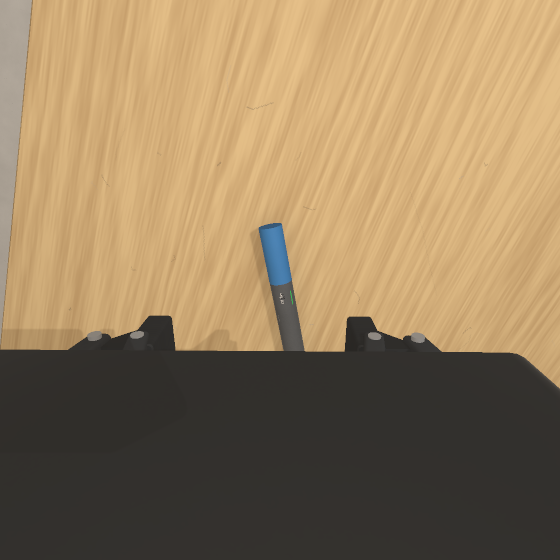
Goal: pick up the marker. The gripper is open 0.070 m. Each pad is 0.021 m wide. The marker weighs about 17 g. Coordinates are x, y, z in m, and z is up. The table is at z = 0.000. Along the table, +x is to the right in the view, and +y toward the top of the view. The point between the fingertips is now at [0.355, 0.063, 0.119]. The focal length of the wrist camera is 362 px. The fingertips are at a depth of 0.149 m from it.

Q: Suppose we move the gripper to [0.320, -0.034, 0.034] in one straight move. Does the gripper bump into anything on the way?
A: No

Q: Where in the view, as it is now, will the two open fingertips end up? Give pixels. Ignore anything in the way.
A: [173, 399] and [269, 399]

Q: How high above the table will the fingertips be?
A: 0.034 m

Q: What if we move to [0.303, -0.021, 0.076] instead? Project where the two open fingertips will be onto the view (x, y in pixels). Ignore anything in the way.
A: [123, 425] and [239, 426]

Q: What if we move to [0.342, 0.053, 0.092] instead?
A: [166, 330] and [309, 331]

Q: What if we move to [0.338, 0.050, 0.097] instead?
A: [156, 342] and [301, 342]
